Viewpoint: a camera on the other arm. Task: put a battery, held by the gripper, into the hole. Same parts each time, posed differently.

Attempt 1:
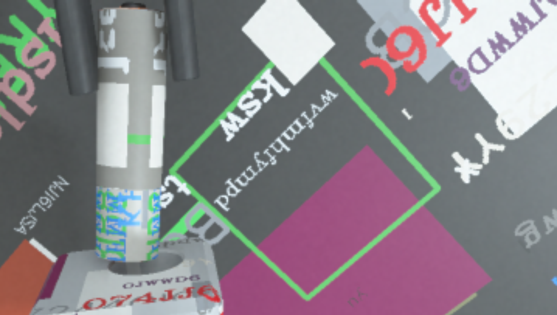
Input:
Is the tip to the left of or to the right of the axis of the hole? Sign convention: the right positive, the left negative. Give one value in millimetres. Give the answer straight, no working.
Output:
-4.2
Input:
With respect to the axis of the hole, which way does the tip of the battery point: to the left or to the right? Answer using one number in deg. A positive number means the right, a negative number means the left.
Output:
-10
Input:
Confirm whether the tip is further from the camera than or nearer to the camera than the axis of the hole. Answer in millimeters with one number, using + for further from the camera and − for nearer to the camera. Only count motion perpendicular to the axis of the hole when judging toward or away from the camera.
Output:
+2.0

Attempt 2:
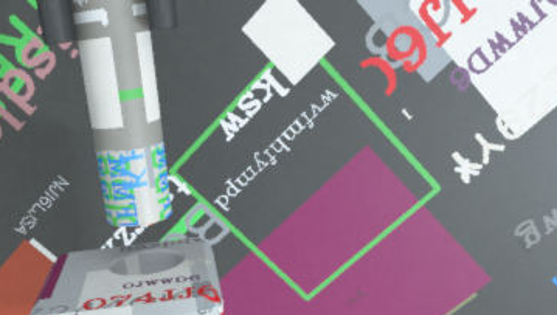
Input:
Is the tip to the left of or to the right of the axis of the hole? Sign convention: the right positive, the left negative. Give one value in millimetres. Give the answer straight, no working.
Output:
-0.1
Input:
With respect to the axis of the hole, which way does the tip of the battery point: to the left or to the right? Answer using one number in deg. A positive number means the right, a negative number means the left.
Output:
0
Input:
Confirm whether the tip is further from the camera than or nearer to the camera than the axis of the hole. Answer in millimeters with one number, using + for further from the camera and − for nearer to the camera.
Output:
-0.9

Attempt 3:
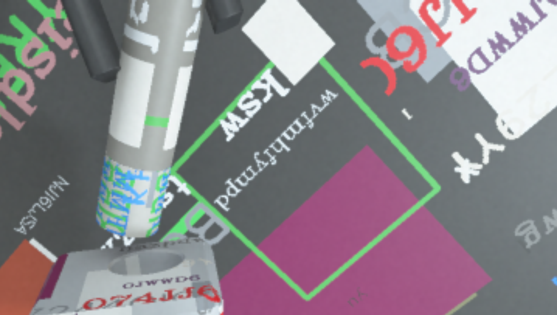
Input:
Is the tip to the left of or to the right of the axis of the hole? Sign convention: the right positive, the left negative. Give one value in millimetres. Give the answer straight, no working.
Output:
-3.1
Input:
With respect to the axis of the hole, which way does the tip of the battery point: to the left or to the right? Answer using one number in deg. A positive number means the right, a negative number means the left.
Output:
-18
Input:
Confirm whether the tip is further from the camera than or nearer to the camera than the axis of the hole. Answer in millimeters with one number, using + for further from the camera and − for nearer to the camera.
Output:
+4.1

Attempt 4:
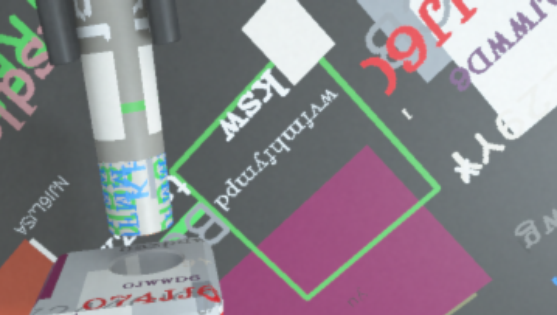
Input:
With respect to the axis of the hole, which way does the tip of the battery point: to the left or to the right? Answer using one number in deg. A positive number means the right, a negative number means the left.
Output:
0
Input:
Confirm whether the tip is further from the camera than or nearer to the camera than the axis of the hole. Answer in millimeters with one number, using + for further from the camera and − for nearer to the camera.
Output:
+0.3

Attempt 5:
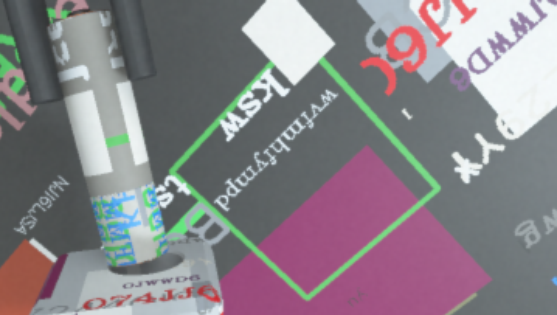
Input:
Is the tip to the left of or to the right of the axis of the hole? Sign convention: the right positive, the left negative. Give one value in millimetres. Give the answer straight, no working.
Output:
-1.6
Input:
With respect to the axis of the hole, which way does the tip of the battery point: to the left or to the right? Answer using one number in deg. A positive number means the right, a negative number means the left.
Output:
+5
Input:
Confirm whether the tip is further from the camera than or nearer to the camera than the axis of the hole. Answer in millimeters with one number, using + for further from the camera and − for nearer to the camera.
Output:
+0.6

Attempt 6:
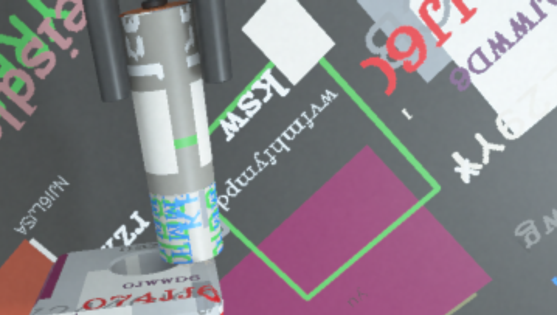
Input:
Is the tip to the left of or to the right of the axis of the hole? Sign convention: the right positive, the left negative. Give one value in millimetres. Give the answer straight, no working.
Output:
+10.5
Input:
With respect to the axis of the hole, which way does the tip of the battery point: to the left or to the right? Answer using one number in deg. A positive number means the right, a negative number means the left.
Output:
+2
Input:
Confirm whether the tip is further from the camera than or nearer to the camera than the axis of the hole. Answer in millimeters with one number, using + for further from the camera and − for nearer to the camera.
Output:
+0.3

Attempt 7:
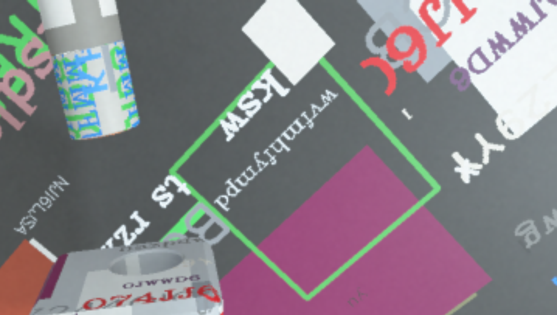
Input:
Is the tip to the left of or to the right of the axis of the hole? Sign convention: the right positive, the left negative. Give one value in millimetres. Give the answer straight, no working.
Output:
-4.5
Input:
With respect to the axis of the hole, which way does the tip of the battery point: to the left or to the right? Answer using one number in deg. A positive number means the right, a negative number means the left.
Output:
+4
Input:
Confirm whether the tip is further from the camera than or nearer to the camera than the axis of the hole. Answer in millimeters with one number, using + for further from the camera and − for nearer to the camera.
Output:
-4.0

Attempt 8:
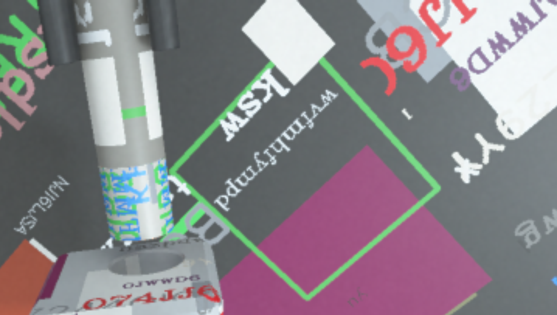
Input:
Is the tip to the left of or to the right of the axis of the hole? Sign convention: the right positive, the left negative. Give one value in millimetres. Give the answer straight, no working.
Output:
0.0
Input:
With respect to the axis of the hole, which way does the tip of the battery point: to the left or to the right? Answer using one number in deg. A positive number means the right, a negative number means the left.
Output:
0
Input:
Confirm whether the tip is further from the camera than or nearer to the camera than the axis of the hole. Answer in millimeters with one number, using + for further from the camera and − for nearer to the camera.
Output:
0.0
